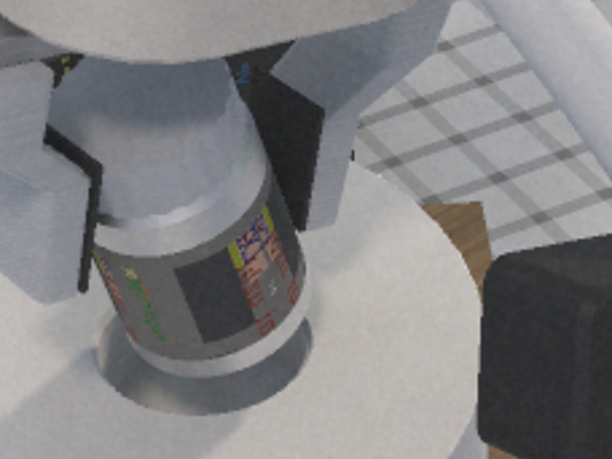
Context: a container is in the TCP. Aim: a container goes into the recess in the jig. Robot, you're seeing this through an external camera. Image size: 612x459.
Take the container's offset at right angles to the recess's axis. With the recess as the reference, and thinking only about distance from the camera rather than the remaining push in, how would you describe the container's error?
Further from the camera than the target
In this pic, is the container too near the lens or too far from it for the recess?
Too far
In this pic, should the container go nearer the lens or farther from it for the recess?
Nearer
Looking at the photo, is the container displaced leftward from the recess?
No
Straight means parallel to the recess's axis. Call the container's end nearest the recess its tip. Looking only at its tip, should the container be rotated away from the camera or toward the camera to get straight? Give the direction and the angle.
Toward the camera, 10°
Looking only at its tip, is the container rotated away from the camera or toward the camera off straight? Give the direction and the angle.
Away from the camera, 10°
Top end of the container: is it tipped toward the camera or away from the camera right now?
toward
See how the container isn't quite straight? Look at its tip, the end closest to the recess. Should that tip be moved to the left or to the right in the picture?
Left
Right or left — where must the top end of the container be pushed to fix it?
It must be pushed to the right.
